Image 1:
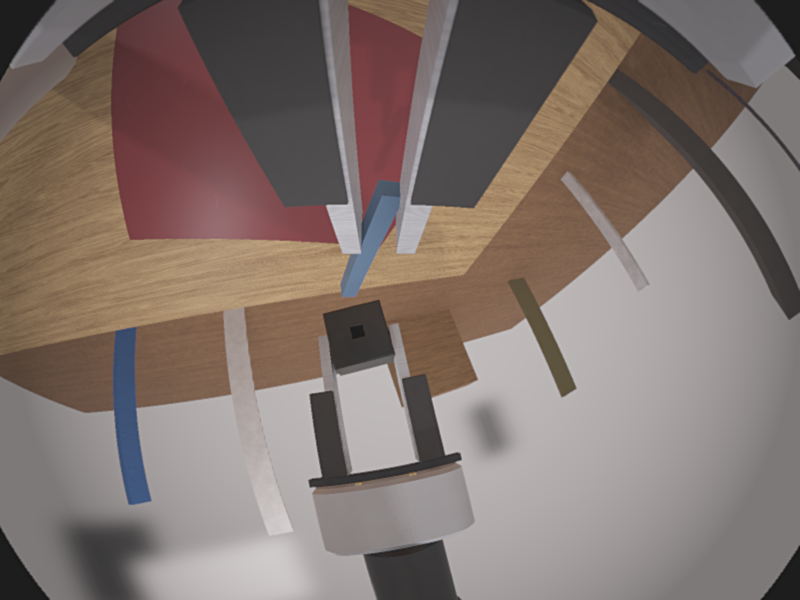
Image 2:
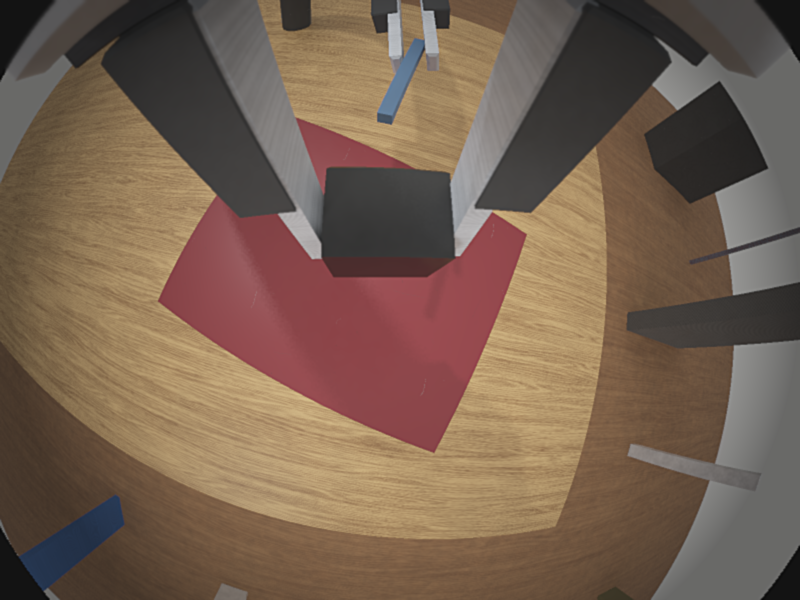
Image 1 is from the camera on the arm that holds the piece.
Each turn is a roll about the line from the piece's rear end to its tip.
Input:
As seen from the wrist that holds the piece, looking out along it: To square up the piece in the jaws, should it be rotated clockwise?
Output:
yes
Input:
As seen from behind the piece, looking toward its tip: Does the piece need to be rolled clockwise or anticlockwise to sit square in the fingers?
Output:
clockwise
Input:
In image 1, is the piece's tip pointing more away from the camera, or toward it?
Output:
away
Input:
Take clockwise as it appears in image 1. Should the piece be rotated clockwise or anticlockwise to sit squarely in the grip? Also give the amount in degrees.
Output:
clockwise, 10 deg
